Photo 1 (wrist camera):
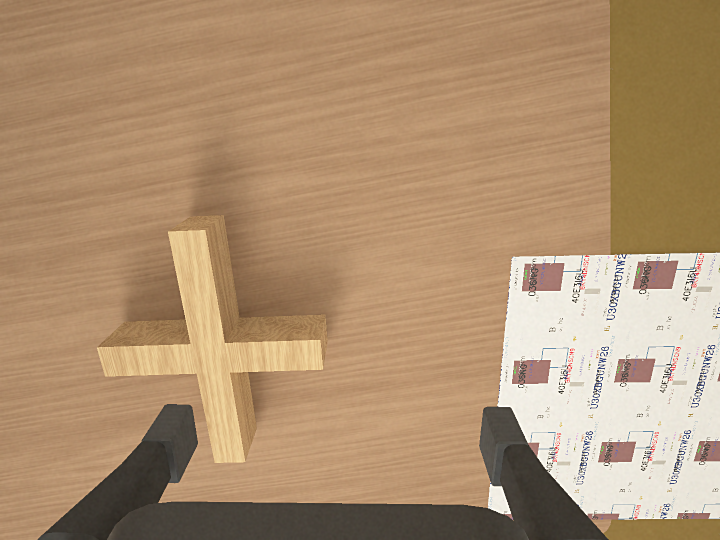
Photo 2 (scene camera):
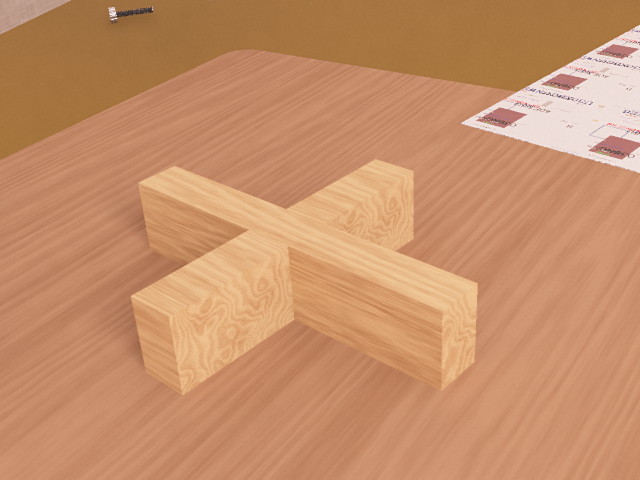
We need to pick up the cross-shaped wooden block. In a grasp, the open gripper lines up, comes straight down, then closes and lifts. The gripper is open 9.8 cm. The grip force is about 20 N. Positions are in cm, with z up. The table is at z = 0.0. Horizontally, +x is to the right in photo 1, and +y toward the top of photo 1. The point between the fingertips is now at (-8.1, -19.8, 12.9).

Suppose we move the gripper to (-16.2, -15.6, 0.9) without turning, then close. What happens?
It's held firmly, and lifts cleanly.

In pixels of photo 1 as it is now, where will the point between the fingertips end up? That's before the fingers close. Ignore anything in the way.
(204, 218)

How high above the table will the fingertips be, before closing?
0.9 cm

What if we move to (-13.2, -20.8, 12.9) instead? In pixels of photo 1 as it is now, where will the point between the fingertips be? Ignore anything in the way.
(193, 448)

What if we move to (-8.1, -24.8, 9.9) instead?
(343, 472)

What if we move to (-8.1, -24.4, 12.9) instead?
(339, 524)

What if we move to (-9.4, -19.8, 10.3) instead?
(308, 382)
